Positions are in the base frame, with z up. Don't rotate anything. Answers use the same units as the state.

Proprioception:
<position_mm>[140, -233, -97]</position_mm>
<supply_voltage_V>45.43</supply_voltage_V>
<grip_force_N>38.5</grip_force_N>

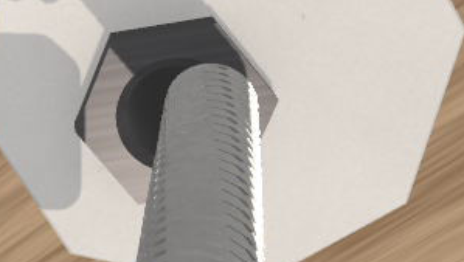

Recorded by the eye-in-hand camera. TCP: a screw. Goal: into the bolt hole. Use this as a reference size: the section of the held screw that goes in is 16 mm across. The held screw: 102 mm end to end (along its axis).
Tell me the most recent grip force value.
38.5 N
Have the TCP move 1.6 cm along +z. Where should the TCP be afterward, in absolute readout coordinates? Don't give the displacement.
[140, -233, -81]
